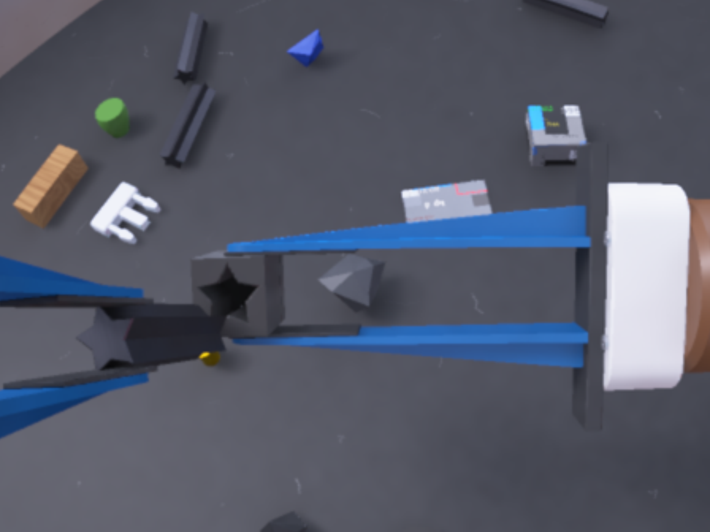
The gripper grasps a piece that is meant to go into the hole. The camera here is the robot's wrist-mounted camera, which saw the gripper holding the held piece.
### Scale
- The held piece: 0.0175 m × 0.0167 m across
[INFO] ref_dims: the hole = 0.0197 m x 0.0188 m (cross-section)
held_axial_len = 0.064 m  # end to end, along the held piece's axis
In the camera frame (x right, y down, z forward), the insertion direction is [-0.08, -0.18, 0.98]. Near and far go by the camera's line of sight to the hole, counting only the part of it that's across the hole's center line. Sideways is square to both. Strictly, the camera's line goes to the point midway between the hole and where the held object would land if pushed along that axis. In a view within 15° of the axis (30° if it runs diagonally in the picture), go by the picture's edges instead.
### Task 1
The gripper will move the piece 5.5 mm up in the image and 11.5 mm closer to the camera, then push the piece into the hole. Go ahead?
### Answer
No. Tilt the piece's back end 11 deg down in the image, pivoting on its leading end. Twist it 15 deg clockwise, as seen from its back end. Then make that move, and slide it straight in.
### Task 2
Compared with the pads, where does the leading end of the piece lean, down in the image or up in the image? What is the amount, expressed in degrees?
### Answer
0 deg
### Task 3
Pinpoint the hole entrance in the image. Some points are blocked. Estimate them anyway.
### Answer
(228, 297)
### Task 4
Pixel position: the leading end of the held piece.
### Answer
(205, 332)
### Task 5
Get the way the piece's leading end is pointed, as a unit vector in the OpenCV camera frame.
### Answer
[0.02, -0.03, 1.00]
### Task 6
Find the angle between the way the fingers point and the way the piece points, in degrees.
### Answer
0 deg
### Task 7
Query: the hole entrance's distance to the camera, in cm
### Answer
23.7 cm
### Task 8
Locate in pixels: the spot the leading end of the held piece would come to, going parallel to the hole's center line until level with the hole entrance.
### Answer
(208, 330)
